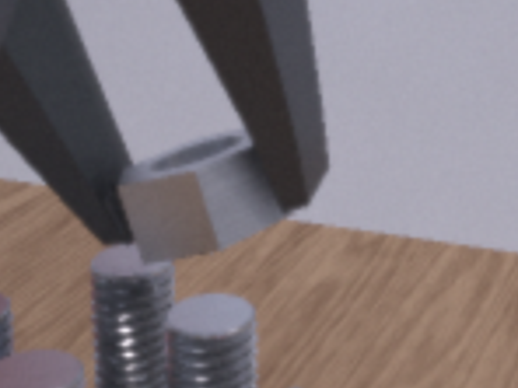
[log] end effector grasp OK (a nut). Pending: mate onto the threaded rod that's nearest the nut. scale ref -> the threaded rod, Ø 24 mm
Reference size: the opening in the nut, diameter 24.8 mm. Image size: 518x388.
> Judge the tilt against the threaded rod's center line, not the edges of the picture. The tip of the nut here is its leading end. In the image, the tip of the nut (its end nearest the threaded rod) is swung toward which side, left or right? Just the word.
right
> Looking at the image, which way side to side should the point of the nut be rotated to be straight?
Left
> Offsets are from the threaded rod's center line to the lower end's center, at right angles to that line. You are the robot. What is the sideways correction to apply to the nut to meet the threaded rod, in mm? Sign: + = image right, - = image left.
-3 mm
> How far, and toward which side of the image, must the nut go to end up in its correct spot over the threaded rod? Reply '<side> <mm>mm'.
left 3mm
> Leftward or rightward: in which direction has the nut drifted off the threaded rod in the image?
Rightward
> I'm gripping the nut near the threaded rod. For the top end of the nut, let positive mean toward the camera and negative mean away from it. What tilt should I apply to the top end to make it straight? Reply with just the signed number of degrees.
9.2
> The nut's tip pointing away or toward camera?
toward
